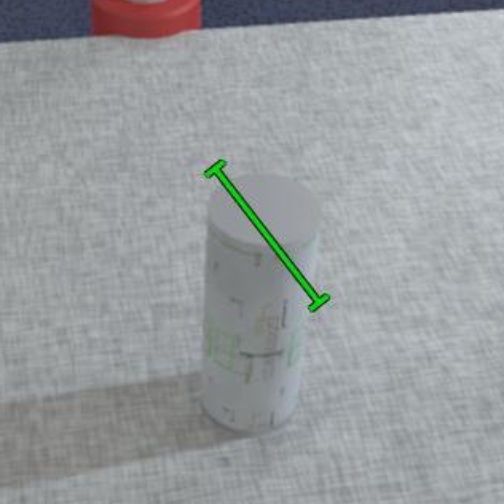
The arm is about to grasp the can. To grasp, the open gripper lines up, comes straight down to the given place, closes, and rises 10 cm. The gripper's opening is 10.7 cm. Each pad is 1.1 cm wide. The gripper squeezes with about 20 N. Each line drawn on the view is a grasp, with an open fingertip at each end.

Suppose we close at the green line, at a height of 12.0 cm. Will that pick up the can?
Yes
